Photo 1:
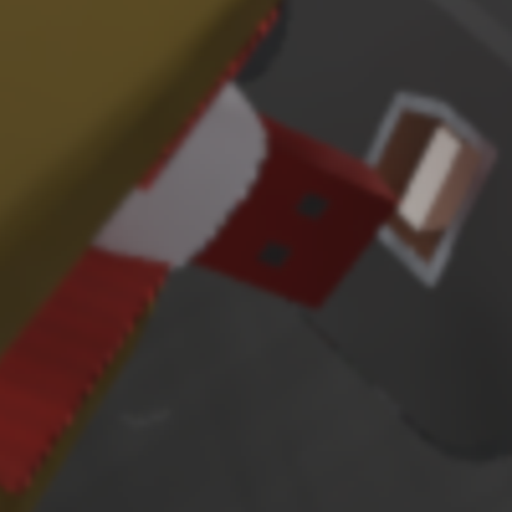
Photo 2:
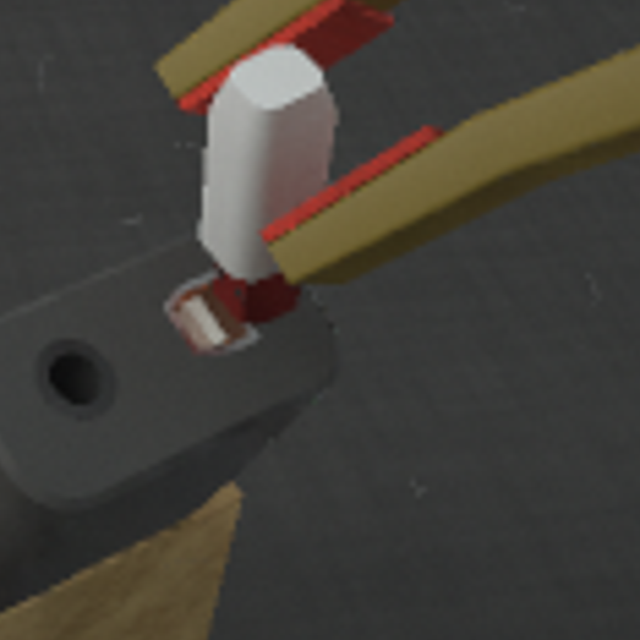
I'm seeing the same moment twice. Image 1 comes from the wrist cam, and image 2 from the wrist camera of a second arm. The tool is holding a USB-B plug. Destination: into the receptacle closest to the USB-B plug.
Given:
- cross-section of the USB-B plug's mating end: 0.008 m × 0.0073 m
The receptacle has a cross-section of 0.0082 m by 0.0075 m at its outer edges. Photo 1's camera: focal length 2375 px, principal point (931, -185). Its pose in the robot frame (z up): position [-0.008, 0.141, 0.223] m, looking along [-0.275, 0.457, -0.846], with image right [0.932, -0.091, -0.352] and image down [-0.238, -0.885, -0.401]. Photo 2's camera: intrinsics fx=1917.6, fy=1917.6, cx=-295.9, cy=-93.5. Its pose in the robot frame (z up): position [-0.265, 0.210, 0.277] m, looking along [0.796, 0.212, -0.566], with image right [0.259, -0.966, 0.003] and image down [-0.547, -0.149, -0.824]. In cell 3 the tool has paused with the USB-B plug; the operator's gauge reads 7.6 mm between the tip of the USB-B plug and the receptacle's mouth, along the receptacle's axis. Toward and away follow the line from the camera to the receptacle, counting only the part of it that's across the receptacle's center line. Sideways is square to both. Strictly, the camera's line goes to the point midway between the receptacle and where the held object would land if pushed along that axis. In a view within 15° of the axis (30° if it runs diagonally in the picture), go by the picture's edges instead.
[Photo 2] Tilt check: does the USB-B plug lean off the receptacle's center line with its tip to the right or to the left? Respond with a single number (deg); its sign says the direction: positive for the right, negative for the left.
19
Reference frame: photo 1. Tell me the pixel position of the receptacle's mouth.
(420, 178)
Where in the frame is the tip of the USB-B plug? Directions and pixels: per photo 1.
(336, 224)
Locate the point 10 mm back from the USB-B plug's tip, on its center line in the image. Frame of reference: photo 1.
(212, 172)
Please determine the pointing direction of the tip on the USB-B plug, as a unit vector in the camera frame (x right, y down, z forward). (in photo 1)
[0.52, 0.43, 0.74]
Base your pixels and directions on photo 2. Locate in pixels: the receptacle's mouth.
(208, 317)
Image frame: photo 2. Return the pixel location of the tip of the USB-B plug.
(252, 298)
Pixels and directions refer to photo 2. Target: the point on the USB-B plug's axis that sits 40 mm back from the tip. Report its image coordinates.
(275, 83)
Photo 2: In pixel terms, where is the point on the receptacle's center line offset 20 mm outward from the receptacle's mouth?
(272, 244)
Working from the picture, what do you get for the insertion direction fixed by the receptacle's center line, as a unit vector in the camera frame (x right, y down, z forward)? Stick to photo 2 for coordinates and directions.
[-0.17, 0.60, 0.78]
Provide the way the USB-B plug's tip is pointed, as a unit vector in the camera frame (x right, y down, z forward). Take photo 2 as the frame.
[0.13, 0.72, 0.68]
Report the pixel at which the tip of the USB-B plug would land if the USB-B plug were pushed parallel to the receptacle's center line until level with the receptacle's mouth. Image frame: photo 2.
(228, 324)
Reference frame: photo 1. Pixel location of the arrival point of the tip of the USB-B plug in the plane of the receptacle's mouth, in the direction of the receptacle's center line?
(427, 219)
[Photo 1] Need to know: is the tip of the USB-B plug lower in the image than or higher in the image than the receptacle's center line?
Lower
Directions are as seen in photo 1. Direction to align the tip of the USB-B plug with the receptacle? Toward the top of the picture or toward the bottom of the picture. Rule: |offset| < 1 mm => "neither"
Up
